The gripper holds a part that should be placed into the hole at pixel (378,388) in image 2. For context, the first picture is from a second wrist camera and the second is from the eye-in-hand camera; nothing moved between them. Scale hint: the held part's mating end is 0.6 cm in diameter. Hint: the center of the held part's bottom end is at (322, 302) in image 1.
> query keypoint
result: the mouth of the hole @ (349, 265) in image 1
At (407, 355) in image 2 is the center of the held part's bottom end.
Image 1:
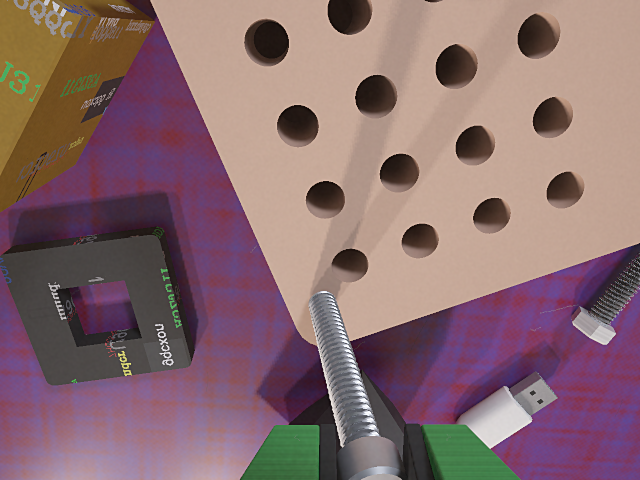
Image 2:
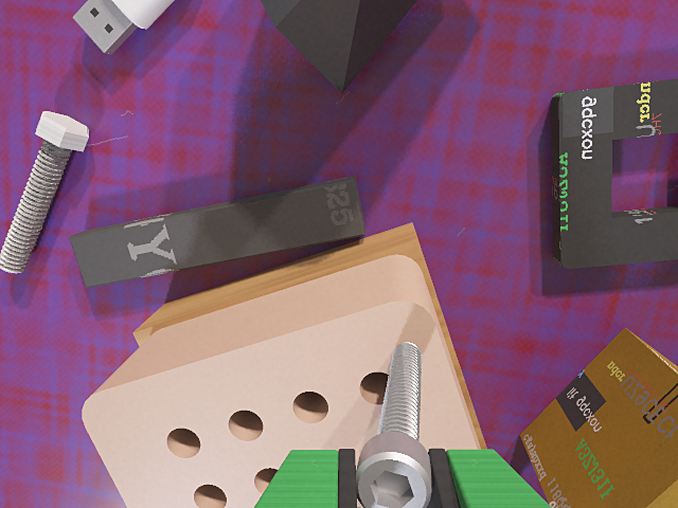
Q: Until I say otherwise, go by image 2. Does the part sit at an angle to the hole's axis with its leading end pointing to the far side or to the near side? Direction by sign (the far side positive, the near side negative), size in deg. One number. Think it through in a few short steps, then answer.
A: If it were straight, the part would be seen about 26° from end-on
It's seen about 21° from end-on
Its rear end leans 26 - 21 = 5° to the near side, so its leading end points to the far side
So: 5

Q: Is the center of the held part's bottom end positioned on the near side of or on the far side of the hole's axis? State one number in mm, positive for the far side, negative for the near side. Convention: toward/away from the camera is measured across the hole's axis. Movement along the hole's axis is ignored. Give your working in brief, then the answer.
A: Image 2: leading end at (407, 355), hole at (378, 388)
Image 1: leading end at (322, 302), hole at (349, 265)
Let g be the gap along the axis, d the offset away from image 2's camera, and s the offset to the right in image 2
s ≈ 6.2 mm
In image 2 it looks -6.6 mm out along the axis: 0.49 g + 0.87 d - 0.05 s = -6.6
In image 1 it looks 5.7 mm out along the axis: 0.44 g - 0.88 d - 0.17 s = 5.7
Solving: g = 0.4 mm, d = -7.5 mm
So: -7.5

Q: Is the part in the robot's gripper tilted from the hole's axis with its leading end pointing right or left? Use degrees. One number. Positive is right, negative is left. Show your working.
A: Leading end at (407, 355)
30 mm back along its center line: (398, 429)
If it were straight, that would be at (417, 446)
The difference has a component of 17.7 px left
At about 6.92 px/mm, that's 17.7 / 6.92 = 2.6 mm
Its rear end leans asin(2.6 / 30) = 5° that way, so its leading end points right
So: 5
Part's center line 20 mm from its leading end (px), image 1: (340, 367)
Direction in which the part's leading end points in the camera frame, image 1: [-0.15, -0.45, 0.88]
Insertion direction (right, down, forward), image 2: [0.07, -0.26, 0.96]
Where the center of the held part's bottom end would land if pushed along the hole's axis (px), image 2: (407, 354)
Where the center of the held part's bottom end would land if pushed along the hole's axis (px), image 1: (321, 300)

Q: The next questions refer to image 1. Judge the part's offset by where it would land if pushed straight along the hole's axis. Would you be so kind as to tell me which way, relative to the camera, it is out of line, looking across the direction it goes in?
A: Away from the camera

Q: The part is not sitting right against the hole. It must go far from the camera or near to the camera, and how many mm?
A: Near to the camera, by 6.7 mm.
